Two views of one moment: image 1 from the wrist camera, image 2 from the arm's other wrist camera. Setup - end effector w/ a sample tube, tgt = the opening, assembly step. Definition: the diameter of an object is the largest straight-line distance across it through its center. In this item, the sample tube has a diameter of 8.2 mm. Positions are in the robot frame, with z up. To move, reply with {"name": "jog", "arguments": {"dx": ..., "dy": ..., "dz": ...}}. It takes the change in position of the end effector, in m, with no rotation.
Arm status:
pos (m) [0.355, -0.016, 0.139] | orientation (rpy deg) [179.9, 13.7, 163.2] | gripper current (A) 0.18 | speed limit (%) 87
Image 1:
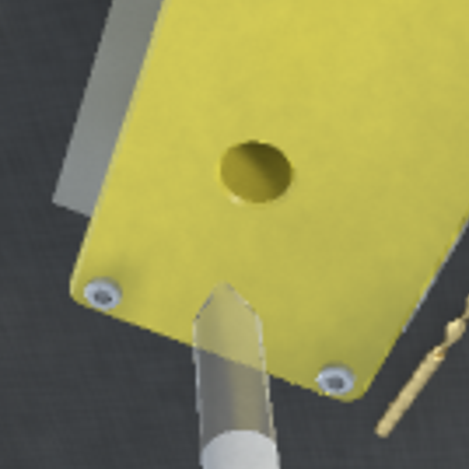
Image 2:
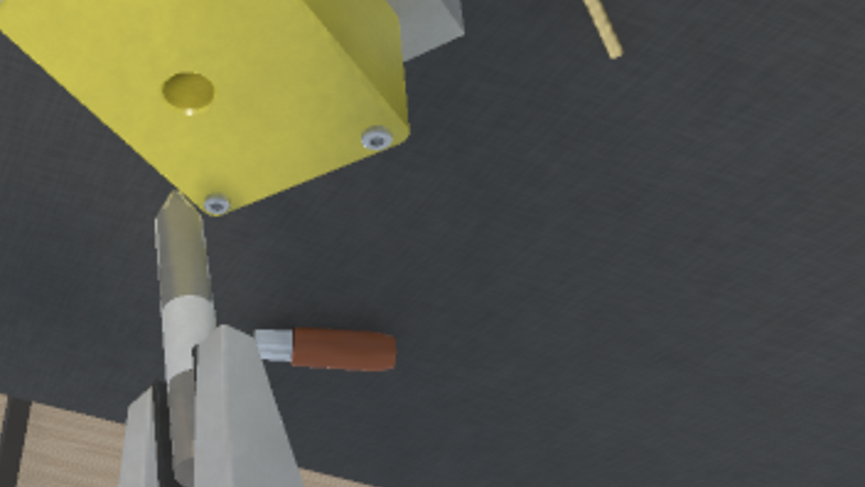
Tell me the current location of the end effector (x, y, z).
[0.355, -0.016, 0.139]
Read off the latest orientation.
[179.9, 13.7, 163.2]
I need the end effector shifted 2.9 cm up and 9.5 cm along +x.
{"name": "jog", "arguments": {"dx": 0.095, "dy": 0.000, "dz": 0.029}}
